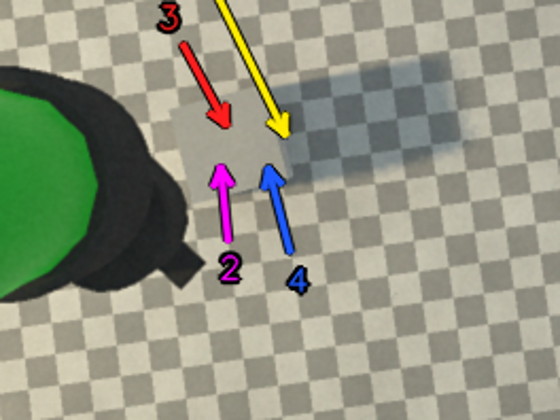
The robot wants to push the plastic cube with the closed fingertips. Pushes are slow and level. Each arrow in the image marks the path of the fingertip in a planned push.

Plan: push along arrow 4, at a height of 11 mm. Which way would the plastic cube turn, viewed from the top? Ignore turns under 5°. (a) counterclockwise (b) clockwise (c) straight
a
